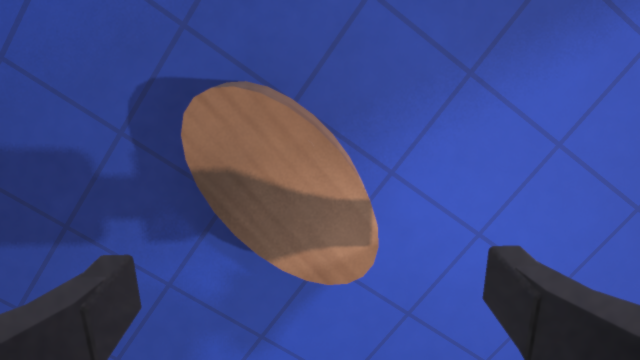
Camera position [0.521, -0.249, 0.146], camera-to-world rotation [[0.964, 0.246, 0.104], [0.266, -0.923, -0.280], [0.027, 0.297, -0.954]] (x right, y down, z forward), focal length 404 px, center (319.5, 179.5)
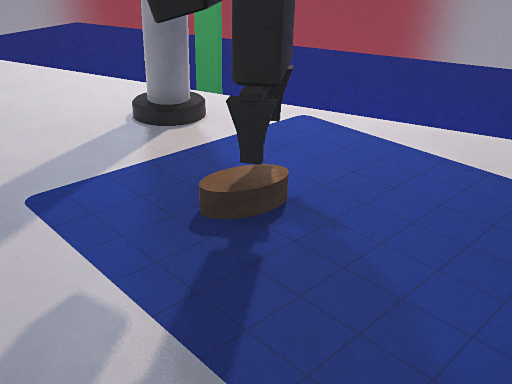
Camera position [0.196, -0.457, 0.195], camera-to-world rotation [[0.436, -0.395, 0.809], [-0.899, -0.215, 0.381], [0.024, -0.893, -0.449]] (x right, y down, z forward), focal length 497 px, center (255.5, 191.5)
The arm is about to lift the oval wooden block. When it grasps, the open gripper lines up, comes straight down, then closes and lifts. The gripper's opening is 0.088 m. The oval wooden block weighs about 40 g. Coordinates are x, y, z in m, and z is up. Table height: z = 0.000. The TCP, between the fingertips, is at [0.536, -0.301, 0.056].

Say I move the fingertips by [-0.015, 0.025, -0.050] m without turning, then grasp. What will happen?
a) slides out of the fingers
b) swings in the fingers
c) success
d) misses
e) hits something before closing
c
